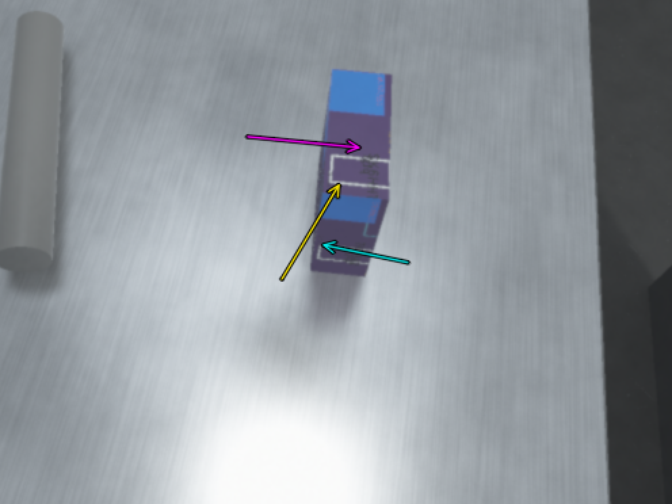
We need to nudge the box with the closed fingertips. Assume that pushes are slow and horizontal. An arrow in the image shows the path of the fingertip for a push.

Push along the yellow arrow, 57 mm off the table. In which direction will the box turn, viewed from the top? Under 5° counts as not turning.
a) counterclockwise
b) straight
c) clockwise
b
